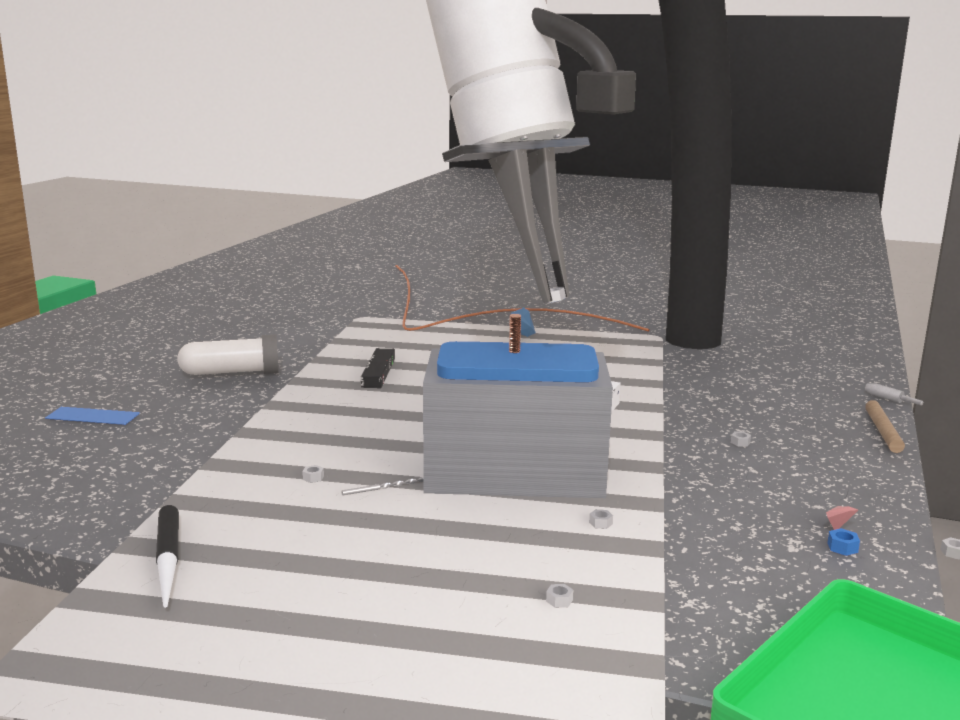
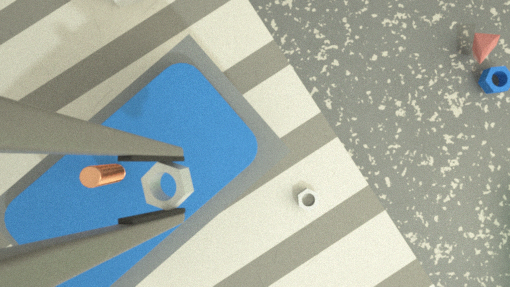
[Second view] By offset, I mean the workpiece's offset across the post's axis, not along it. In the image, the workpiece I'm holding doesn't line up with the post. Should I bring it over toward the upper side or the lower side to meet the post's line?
upper
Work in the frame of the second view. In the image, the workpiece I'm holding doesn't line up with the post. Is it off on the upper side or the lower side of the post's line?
lower
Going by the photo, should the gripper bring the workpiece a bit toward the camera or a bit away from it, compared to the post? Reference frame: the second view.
A bit away from the camera, 32.4 mm.
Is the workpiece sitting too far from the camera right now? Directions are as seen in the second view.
No
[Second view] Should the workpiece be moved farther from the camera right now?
Yes
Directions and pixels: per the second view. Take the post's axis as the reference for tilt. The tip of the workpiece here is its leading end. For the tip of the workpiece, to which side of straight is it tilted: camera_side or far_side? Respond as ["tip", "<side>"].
["tip", "camera_side"]
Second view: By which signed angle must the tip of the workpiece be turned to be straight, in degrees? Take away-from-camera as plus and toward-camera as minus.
+14°
